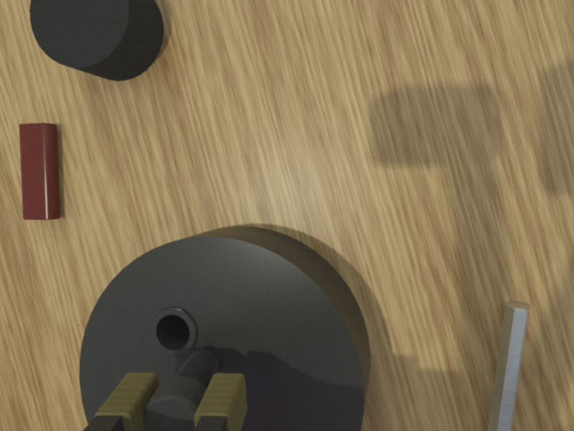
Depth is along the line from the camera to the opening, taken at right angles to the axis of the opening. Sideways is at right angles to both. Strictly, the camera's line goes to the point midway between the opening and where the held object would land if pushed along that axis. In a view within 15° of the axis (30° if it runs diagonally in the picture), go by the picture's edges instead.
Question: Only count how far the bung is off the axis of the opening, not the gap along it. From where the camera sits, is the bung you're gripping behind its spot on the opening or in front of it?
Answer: In front
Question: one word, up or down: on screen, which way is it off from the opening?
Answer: down
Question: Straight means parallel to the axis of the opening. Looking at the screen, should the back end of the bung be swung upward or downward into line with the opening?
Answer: upward
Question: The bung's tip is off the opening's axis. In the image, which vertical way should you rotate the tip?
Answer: Down
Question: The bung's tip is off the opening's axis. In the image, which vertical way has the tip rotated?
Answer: Up
